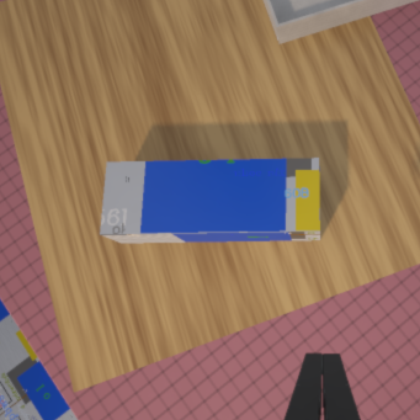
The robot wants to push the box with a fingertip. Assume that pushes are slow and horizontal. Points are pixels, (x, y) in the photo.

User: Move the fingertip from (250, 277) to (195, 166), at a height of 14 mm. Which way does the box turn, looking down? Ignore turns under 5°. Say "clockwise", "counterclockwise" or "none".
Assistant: none
